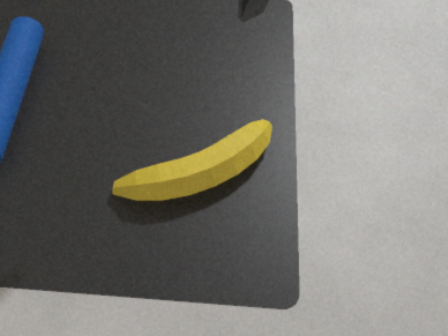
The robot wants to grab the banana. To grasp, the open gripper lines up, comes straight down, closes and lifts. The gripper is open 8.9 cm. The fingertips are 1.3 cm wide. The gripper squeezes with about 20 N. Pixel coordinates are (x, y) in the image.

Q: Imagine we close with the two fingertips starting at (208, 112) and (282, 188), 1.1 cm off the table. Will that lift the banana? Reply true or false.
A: true
